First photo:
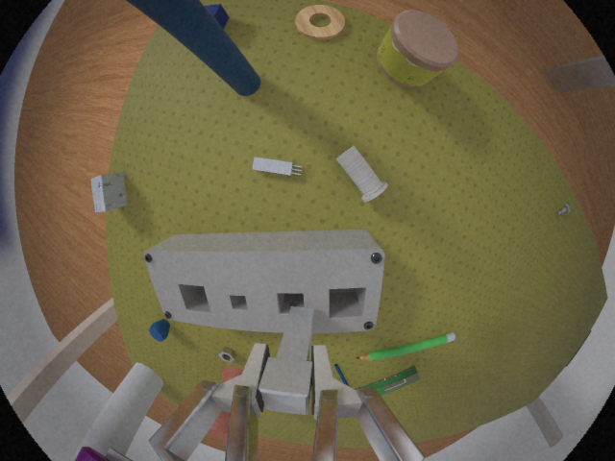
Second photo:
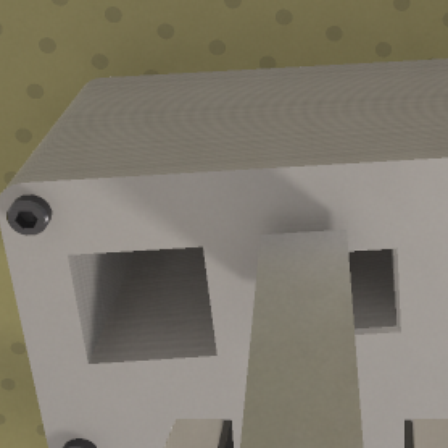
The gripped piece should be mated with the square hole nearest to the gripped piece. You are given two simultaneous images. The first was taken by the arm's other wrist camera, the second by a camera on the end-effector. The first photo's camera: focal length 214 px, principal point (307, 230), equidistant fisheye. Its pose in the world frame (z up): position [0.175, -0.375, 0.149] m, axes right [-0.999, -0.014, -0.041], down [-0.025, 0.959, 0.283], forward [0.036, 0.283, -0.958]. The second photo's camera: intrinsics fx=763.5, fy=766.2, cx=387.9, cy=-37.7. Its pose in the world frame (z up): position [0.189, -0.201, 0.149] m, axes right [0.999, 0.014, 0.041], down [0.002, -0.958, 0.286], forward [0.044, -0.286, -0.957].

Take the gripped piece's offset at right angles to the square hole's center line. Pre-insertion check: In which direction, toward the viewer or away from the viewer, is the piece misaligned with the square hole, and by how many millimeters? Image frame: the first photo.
Away from the viewer, 6.2 mm

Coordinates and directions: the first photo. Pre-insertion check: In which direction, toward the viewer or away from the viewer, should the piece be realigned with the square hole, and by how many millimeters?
Toward the viewer, 6.2 mm

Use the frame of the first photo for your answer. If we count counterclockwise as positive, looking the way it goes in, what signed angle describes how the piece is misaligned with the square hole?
-2°

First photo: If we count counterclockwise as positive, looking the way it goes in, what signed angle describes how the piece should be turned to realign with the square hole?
2°

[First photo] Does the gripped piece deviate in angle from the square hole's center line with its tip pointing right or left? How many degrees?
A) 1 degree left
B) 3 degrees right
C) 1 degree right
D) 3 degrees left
B
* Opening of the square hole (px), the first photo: (291, 304)
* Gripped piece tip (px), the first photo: (302, 315)
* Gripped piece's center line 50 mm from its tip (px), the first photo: (289, 380)
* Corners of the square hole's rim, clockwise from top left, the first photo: (277, 293), (303, 294), (304, 314), (279, 314)
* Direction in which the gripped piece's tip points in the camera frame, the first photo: [0.10, -0.28, 0.96]
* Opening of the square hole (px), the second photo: (348, 293)
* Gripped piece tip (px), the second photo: (305, 268)
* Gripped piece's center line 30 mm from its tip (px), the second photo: (304, 423)
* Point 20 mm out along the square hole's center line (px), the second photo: (347, 389)
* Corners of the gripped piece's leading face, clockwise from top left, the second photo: (260, 234), (346, 229), (348, 300), (264, 306)
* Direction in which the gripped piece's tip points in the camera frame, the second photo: [-0.10, -0.29, 0.95]
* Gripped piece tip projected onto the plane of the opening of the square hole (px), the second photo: (306, 259)
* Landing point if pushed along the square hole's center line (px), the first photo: (302, 313)

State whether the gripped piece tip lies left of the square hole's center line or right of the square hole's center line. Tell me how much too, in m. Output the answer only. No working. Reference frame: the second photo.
Left, 0.0076 m

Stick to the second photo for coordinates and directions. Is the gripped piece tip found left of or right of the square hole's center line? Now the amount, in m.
Left, 0.0076 m
